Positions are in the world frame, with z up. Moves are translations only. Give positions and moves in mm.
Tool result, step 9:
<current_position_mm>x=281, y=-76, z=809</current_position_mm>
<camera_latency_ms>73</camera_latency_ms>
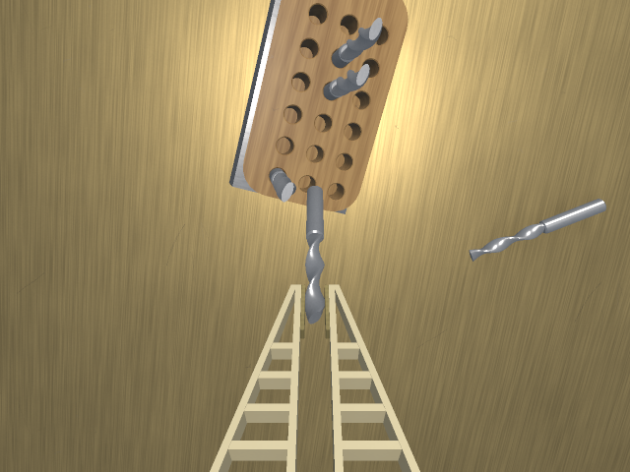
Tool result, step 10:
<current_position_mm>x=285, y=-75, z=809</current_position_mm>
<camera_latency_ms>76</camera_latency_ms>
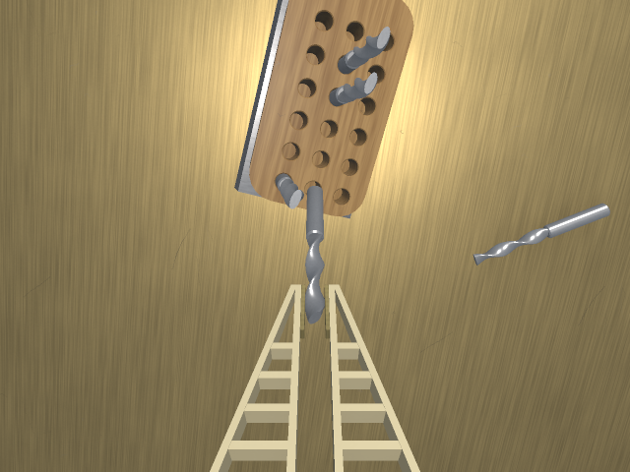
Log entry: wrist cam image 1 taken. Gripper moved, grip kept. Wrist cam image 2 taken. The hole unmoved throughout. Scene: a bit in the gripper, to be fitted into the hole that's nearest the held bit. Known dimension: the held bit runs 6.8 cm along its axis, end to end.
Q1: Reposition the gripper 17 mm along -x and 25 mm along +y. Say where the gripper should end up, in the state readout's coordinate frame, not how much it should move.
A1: x=268, y=-50, z=809
